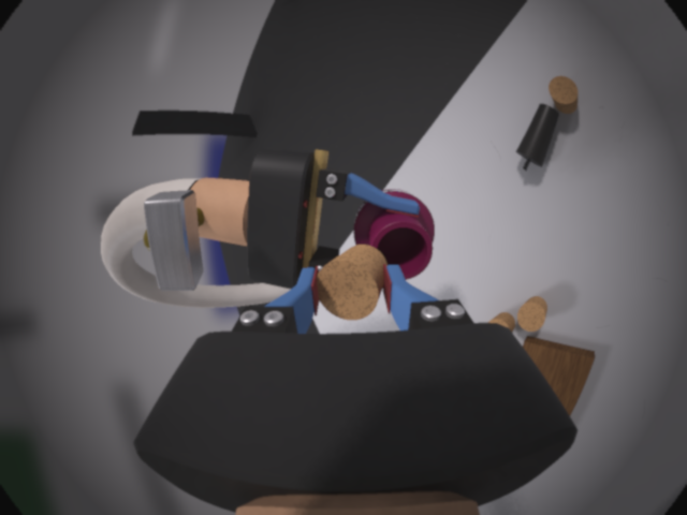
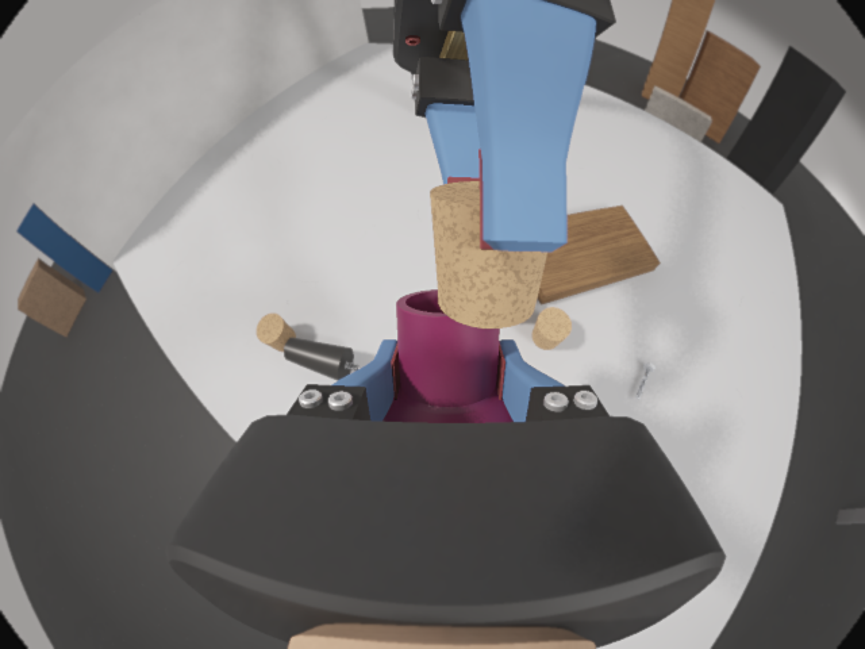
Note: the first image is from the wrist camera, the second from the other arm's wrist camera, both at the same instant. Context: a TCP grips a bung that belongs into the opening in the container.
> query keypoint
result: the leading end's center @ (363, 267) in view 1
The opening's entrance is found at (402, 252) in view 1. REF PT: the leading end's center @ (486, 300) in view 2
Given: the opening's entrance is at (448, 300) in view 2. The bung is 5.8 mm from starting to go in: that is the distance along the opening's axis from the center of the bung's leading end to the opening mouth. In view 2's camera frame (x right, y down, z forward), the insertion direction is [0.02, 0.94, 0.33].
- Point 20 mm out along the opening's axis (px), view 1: (407, 266)
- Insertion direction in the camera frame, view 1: [0.08, -0.38, 0.92]
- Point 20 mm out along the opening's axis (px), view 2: (448, 244)
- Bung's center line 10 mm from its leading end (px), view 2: (489, 269)
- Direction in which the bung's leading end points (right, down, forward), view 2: [0.02, 0.82, 0.58]
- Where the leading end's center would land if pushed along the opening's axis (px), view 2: (486, 319)
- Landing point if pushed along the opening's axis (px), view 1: (363, 263)
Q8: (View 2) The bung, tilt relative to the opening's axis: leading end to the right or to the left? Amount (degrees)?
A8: Left, 1°
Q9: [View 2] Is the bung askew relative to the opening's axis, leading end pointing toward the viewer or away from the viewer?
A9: Away
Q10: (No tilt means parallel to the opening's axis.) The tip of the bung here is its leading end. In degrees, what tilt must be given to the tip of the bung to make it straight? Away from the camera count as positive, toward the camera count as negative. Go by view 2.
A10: -16°
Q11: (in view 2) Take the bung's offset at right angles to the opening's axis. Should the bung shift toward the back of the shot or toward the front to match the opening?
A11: Toward the back
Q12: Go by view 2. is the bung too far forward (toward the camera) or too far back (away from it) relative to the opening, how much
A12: too far forward, 20.5 mm
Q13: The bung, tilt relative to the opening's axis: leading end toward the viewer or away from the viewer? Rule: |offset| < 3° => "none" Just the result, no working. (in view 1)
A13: Away
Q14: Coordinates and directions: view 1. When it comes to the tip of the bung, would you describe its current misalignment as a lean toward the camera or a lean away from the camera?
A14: Away
